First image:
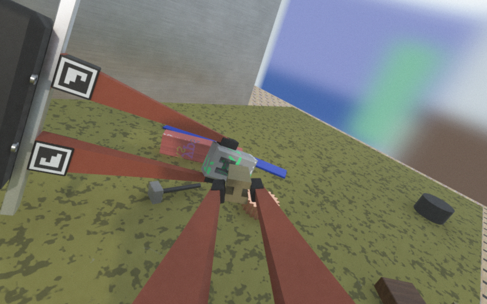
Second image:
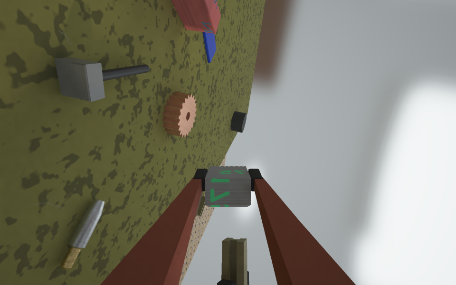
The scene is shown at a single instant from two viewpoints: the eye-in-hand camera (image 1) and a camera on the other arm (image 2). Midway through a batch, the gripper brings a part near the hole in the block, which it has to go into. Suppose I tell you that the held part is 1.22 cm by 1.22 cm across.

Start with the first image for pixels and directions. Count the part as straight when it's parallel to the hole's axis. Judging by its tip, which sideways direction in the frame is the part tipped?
Right
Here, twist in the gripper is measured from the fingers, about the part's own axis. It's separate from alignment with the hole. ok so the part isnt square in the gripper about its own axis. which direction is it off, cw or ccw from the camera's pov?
cw
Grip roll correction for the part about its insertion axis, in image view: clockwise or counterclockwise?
counterclockwise
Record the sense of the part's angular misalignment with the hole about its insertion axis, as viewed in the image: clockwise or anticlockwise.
anticlockwise
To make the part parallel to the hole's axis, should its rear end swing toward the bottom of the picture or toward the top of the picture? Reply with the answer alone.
Down
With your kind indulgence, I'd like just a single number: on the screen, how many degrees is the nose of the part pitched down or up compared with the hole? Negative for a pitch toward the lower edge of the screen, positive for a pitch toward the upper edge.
-7°
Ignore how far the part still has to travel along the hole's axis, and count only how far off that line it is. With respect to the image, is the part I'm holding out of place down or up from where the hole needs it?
up
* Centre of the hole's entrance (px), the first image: x=225, y=167
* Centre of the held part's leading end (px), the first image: x=237, y=174
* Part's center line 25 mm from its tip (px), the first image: x=237, y=188
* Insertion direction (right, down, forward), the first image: [-0.33, -0.32, 0.89]
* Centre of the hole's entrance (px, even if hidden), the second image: x=227, y=201
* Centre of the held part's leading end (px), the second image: x=235, y=239
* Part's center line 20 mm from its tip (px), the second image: x=234, y=278
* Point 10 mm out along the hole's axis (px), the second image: x=227, y=218
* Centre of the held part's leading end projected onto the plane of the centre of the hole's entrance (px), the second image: x=235, y=201
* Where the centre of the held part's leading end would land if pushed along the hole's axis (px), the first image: x=227, y=161
